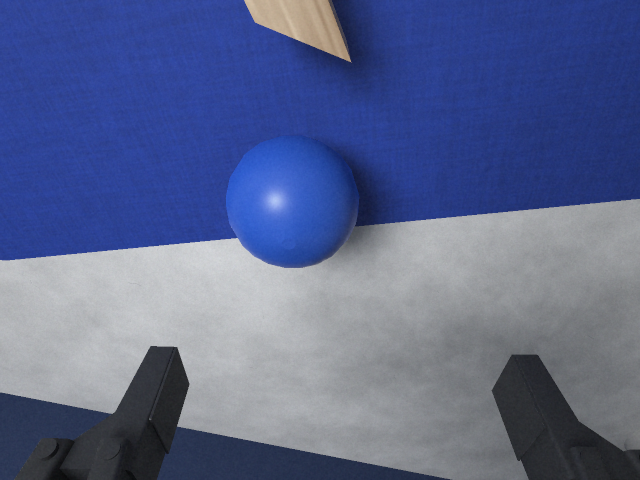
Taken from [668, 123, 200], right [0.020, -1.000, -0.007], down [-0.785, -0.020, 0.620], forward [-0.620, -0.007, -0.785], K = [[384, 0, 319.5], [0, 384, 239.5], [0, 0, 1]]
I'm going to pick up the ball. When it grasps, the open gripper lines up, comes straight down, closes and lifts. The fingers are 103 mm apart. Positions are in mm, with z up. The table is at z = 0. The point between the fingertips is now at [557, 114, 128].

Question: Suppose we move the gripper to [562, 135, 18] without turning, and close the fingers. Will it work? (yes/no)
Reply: yes

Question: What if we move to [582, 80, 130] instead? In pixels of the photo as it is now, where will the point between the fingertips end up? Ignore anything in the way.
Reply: [465, 326]

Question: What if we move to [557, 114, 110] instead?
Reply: [341, 324]

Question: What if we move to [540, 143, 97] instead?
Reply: [266, 325]

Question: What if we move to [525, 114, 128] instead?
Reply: [338, 419]
